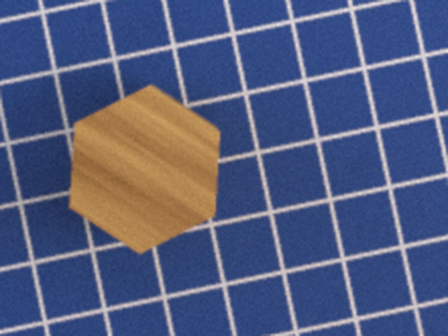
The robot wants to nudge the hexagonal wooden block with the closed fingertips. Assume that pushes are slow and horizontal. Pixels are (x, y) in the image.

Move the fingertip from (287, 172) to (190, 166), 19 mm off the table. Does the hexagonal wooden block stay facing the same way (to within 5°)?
Yes
